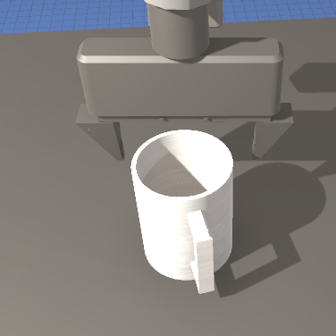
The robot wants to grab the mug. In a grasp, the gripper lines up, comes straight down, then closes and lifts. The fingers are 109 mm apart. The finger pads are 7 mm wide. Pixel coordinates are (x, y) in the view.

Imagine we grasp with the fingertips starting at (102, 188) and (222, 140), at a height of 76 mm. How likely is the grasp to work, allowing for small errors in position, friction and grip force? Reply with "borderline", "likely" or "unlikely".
borderline
